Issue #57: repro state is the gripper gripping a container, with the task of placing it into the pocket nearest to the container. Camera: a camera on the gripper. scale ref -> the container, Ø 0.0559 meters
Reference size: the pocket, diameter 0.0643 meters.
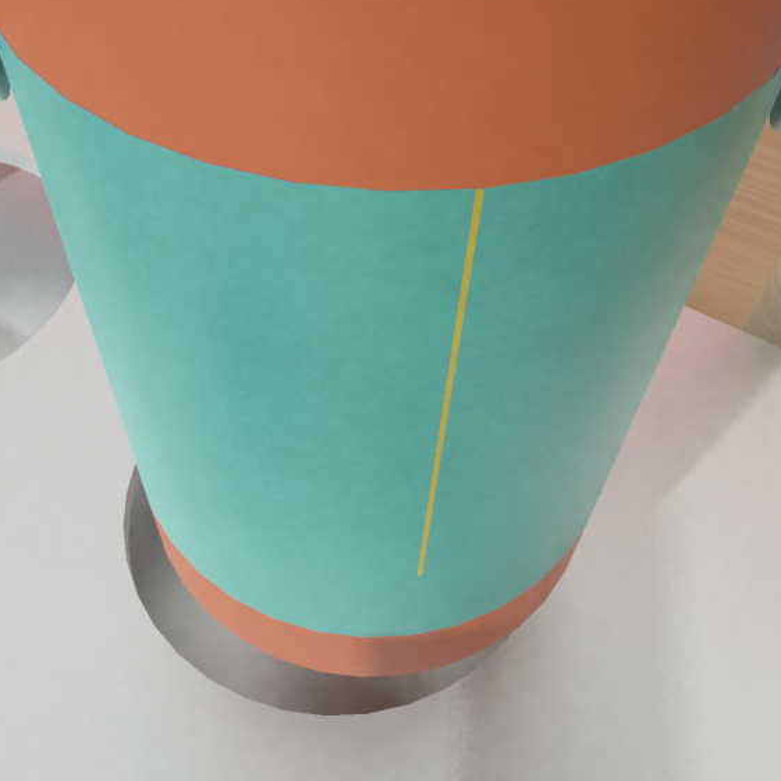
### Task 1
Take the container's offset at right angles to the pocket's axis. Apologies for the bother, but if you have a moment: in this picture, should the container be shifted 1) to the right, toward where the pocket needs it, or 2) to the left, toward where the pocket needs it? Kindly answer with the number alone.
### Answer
2

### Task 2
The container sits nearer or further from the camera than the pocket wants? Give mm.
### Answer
Nearer, 6.3 mm.
